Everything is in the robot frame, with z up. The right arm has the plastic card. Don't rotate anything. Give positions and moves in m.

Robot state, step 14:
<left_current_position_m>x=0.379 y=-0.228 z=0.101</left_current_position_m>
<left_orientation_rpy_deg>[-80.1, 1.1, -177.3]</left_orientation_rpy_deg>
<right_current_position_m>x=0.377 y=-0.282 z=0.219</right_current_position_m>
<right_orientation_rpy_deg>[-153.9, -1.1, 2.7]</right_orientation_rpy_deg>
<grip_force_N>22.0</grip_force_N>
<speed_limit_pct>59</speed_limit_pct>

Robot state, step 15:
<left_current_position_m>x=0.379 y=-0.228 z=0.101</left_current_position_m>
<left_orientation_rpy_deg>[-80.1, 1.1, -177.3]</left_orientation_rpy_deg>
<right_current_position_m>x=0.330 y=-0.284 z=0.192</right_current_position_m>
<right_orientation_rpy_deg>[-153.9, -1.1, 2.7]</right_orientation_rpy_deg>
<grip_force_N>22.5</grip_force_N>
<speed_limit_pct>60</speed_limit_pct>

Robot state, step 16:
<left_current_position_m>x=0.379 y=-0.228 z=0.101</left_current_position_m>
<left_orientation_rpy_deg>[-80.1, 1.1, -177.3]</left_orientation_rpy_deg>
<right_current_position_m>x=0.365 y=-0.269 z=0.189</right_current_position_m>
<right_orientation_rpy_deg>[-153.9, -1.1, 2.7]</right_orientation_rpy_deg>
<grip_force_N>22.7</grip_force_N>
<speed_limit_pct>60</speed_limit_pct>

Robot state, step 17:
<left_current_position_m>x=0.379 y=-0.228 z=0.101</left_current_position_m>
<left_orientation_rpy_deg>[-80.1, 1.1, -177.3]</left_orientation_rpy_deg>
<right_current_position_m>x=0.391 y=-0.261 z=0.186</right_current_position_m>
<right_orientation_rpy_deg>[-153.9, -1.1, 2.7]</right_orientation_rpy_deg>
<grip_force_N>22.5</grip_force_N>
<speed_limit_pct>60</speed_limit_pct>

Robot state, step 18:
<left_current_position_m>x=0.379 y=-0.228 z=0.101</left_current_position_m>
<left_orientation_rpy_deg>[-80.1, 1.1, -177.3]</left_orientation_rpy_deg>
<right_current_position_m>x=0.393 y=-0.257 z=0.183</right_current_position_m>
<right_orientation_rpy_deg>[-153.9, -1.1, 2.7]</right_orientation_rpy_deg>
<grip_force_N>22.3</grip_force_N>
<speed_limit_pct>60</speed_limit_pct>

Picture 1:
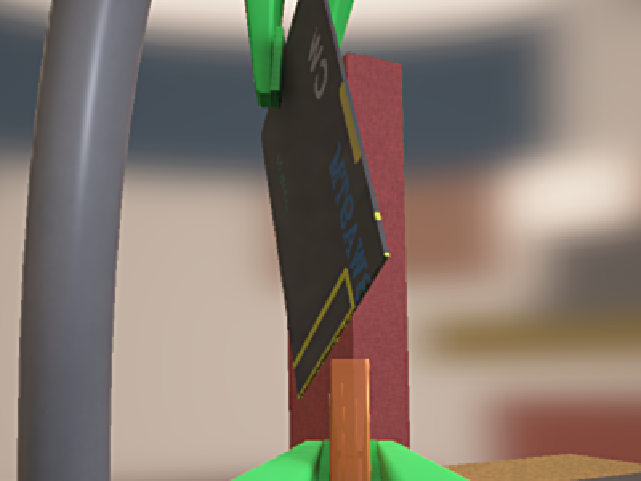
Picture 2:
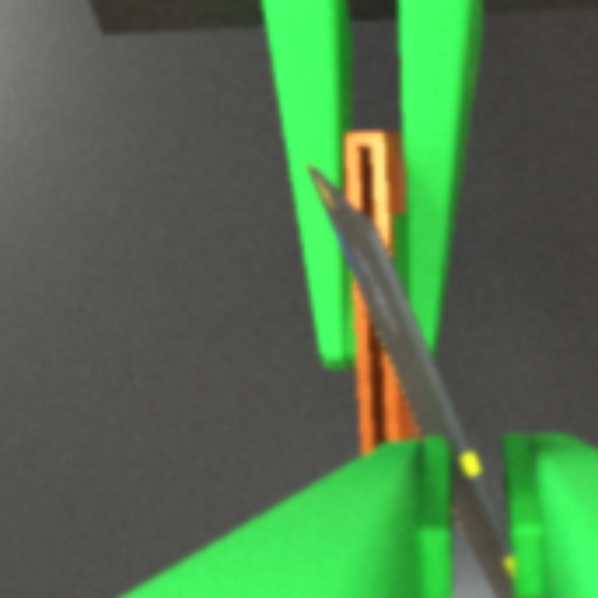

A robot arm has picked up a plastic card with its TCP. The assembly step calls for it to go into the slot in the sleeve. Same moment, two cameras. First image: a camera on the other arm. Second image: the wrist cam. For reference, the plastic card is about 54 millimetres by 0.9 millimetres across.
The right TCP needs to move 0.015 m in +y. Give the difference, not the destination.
x=0.000 y=0.015 z=0.000
